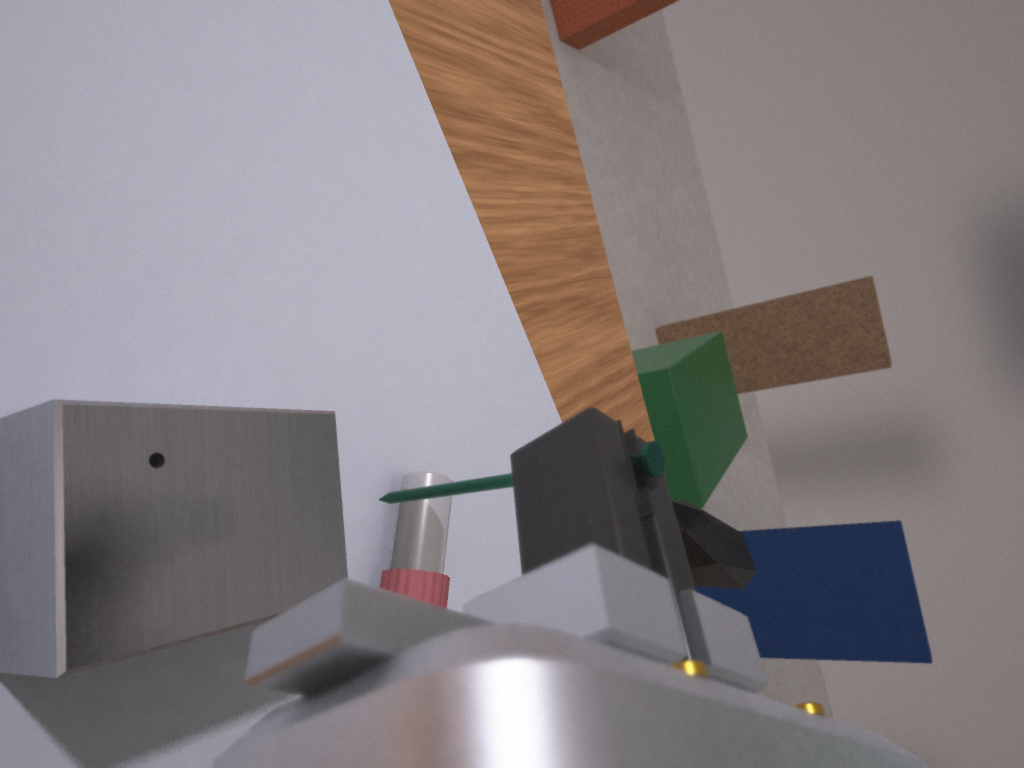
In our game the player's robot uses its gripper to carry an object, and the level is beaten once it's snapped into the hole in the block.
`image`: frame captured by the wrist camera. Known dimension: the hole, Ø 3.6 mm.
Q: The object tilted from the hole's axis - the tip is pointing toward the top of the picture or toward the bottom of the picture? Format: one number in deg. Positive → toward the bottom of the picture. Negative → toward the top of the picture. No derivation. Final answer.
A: 1
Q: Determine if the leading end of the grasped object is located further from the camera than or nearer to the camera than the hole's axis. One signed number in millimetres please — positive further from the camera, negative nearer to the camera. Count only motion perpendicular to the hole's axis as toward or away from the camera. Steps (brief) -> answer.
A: Tip at (379, 499), hole at (156, 460)
Gap along the axis ≈ 30.3 mm
Pushed straight in, it lands at (297, 509)
Its miss has a component of 132.5 px further from the camera
Scale that way ≈ 3.6 px/mm
Offset = 132.5 / 3.6 = 36.8 mm
So: 36.8
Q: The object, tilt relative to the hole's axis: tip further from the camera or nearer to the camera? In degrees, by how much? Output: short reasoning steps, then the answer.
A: If it were straight, the object would be seen about 46° from end-on
It's seen about 39° from end-on
Its tail end leans 46 - 39 = 7° nearer to the camera, so its tip points further from the camera
So: 7° further
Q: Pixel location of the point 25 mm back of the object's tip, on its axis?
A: (450, 489)
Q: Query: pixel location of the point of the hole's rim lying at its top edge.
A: (156, 452)
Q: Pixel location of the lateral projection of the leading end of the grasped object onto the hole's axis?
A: (240, 442)
